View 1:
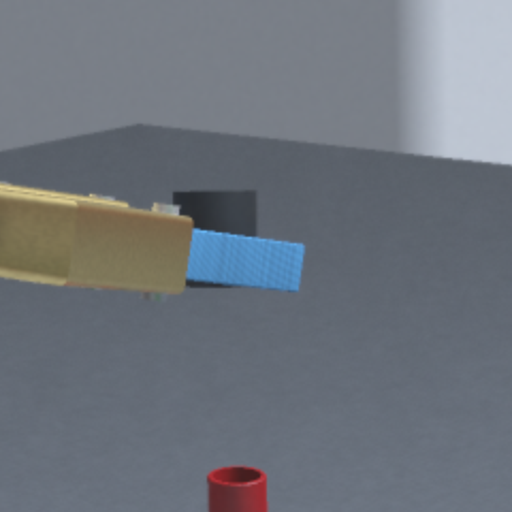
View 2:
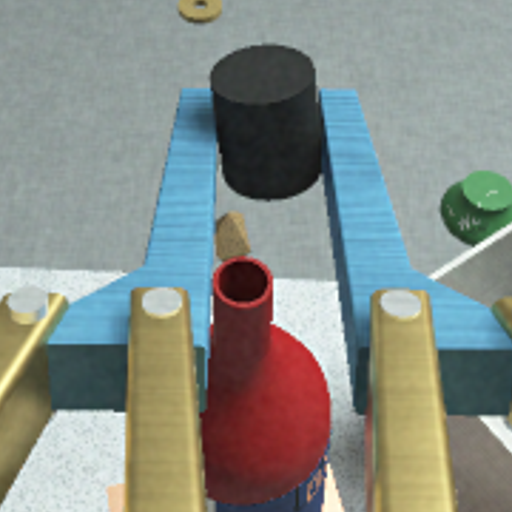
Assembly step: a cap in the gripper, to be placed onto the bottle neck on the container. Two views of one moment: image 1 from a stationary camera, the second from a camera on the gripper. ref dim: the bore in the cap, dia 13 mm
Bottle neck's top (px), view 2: (242, 281)
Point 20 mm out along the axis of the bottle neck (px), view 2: (243, 212)
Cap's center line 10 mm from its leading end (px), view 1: (215, 234)
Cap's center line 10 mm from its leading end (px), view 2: (267, 118)
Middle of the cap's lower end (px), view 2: (272, 168)
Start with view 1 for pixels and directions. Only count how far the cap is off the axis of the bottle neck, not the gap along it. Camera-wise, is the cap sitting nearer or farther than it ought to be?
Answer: nearer
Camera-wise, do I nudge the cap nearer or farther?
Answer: farther
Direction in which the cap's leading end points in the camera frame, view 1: [0.01, 1.00, -0.01]
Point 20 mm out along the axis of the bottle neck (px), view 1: (233, 380)
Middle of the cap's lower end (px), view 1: (215, 285)
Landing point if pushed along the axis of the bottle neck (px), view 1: (223, 492)
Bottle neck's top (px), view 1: (236, 475)
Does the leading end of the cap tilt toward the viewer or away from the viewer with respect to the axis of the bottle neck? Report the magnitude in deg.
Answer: 11° toward
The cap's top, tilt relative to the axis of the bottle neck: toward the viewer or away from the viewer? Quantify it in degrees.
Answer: 11° away
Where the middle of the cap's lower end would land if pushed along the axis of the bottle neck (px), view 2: (267, 325)
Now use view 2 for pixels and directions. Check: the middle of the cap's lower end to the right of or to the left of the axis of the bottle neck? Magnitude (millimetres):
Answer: 4.9 mm right
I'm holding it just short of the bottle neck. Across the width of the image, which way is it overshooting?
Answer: To the right.
